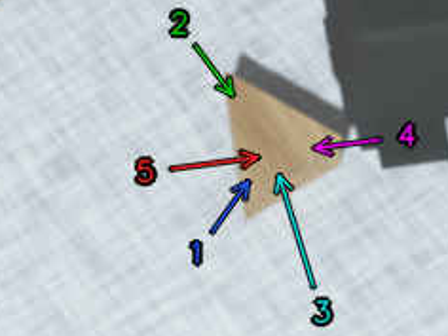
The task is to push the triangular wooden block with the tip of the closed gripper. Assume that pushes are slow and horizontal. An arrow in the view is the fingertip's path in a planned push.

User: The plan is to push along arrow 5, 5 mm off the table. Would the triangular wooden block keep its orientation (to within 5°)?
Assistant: Yes.
